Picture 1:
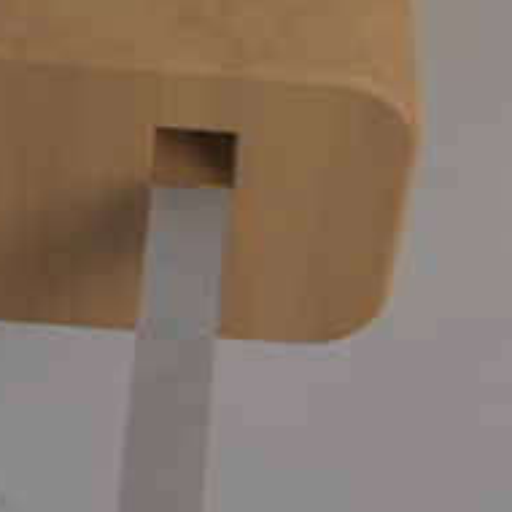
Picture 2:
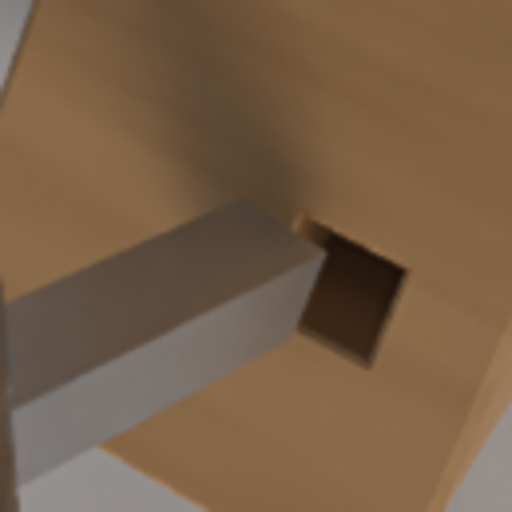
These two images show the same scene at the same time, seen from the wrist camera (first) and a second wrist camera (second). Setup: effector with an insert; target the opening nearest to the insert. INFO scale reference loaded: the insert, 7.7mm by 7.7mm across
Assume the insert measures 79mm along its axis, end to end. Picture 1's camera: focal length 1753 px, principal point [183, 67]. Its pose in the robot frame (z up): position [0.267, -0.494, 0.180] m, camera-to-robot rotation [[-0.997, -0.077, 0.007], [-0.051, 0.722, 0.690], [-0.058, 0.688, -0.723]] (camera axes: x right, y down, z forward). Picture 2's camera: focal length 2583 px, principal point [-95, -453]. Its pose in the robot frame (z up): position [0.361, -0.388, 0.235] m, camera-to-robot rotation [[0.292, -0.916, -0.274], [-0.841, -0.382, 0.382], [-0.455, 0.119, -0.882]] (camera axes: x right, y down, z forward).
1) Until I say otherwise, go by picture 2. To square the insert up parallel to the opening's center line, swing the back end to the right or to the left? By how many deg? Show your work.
Tip at [268, 266]
30 mm back along its center line: [40, 379]
If it were straight, that would be at [115, 435]
The difference has a component of 80.5 px to the left
At about 14.5 px/mm, that's 80.5 / 14.5 = 5.6 mm
Its back end leans asin(5.6 / 30) = 11° that way, so its tip points to the right
So: 11° right
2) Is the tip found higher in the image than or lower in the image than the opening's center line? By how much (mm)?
1.7 mm higher
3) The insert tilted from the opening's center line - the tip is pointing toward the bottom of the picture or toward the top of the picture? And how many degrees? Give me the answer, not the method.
4° down
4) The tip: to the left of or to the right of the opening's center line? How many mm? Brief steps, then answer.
Tip at [268, 266], opening at [334, 290]
Gap along the axis ≈ 1.8 mm
Pushed straight in, it lands at [276, 257]
Its miss has a component of 59.4 px to the left
Scale that way ≈ 13.03 px/mm
Offset = 59.4 / 13.03 = 4.6 mm
So: 4.6 mm left
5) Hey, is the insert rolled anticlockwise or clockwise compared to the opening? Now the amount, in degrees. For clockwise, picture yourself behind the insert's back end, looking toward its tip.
0°
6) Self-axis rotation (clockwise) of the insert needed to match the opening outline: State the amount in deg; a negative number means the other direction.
0
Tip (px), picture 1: [188, 204]
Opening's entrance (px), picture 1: [192, 160]
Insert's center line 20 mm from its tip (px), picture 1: [171, 381]
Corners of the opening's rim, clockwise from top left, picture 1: [153, 129], [235, 135], [229, 191], [150, 184]
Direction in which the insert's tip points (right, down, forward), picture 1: [0.08, -0.82, 0.57]
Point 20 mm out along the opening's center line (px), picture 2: [243, 399]
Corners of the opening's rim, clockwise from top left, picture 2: [302, 216], [404, 270], [366, 364], [266, 309]
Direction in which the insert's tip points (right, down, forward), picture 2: [0.61, -0.03, 0.79]
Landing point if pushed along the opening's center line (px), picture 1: [188, 192]
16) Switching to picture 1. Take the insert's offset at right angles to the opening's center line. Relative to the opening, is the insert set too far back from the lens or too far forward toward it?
Too far back from the lens, 4.9 mm.
